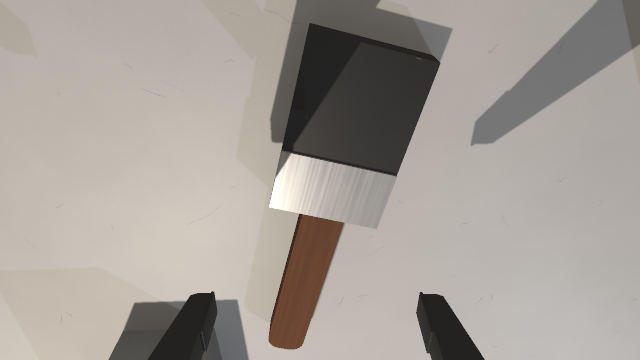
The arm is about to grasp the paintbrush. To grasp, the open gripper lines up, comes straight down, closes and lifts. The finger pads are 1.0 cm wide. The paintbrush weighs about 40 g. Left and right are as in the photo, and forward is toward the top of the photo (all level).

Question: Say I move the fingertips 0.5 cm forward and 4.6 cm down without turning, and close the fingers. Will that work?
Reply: Yes.

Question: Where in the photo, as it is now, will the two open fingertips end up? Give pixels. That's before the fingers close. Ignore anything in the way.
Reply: (238, 212) and (396, 212)

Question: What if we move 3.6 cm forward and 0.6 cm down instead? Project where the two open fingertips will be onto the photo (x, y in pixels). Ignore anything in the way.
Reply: (205, 200) and (427, 201)

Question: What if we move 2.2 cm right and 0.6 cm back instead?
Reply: (283, 315) and (480, 315)
